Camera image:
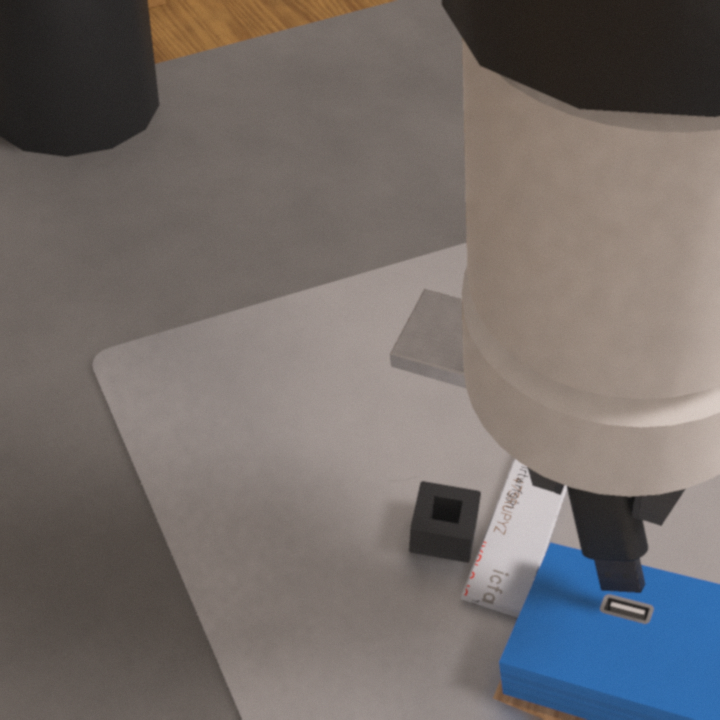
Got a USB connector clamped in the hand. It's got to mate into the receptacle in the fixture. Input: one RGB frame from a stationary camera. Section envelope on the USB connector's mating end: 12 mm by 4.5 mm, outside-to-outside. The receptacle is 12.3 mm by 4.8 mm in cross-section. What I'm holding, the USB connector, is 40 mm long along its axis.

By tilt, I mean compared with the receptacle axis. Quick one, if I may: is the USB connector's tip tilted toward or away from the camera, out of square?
Toward
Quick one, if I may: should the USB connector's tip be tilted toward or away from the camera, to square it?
Away
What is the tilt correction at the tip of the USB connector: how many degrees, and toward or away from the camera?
19° away from the camera
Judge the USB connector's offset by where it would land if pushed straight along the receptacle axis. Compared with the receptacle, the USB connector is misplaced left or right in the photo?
Left
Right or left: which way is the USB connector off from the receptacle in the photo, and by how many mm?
Left, 1 mm
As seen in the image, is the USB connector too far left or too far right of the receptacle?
Too far left
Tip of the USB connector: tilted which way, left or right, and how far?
10° to the right
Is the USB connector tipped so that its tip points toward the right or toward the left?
Its tip points toward the right.
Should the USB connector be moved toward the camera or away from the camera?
toward the camera
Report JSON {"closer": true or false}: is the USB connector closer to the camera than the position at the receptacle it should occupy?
{"closer": false}
